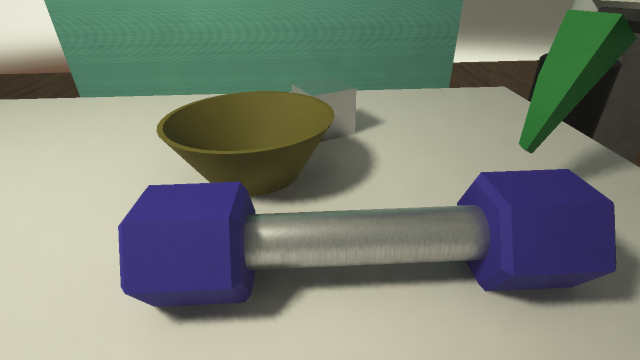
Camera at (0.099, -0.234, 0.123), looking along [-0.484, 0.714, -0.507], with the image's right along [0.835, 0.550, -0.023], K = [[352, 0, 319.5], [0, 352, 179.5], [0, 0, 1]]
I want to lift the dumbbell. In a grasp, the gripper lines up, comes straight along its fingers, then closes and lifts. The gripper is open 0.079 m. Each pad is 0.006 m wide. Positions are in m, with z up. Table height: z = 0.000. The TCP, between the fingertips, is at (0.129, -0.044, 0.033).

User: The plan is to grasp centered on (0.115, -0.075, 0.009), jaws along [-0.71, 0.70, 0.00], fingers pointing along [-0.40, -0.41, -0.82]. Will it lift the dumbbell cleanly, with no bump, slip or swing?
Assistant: No.
